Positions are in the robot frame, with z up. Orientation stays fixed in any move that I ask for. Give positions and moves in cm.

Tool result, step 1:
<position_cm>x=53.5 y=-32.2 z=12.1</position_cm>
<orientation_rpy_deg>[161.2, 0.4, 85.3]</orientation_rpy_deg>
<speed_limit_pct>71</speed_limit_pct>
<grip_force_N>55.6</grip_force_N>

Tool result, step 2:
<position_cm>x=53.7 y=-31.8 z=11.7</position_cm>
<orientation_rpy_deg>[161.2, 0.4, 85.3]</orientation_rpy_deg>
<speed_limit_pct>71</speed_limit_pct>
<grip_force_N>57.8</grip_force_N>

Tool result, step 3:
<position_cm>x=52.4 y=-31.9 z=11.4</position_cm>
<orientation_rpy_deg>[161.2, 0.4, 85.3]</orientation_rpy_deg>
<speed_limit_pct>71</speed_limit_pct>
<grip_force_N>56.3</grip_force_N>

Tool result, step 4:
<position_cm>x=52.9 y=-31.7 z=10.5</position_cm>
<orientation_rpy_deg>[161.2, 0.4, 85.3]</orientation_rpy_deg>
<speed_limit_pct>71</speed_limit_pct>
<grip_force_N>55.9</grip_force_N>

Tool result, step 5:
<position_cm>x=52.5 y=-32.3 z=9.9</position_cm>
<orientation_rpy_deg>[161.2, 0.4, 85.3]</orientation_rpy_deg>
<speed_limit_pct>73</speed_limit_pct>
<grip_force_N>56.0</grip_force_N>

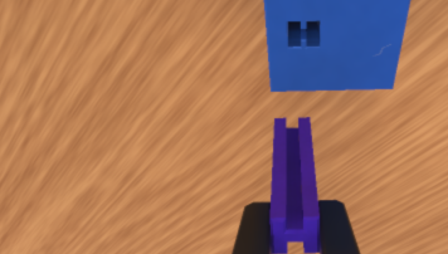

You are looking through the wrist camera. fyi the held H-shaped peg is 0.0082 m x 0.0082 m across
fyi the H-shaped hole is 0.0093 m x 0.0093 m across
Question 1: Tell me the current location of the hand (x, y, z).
x=52.5 y=-32.3 z=9.9
